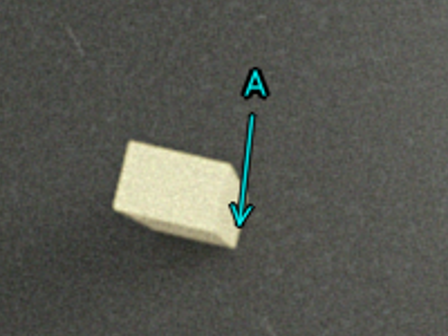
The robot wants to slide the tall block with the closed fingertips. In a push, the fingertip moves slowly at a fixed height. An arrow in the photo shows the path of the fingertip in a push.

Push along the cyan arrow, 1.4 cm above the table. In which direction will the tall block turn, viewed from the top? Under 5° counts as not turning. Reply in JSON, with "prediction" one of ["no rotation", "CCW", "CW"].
{"prediction": "CW"}
